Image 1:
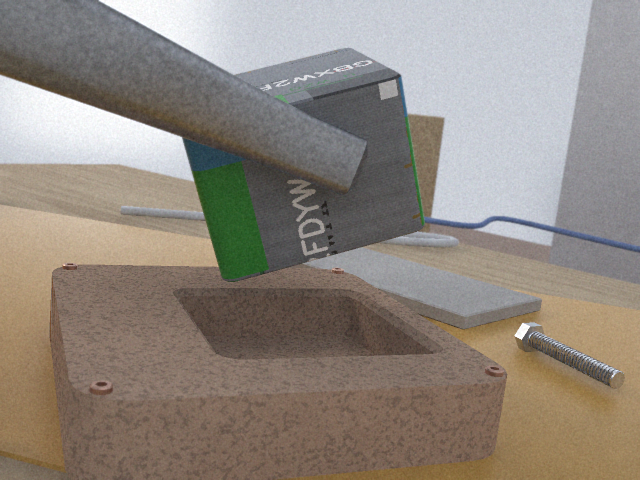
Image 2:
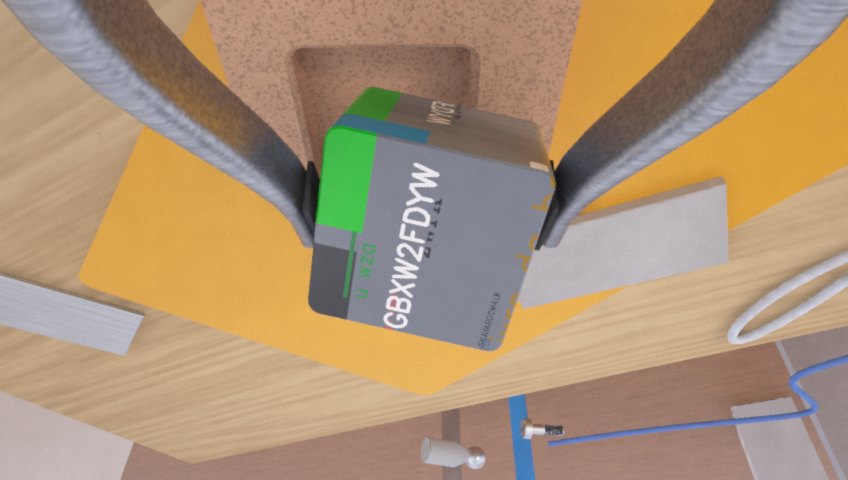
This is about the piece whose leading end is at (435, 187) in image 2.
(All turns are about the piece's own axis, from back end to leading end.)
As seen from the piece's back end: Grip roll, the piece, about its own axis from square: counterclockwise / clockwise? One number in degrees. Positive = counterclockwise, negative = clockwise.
-11

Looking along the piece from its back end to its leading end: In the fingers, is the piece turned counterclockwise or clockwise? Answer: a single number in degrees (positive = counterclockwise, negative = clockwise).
-11

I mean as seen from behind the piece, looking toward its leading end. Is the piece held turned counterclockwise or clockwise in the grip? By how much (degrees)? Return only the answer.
11 degrees clockwise

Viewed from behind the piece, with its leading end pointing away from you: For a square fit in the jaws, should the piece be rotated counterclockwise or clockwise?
Counterclockwise
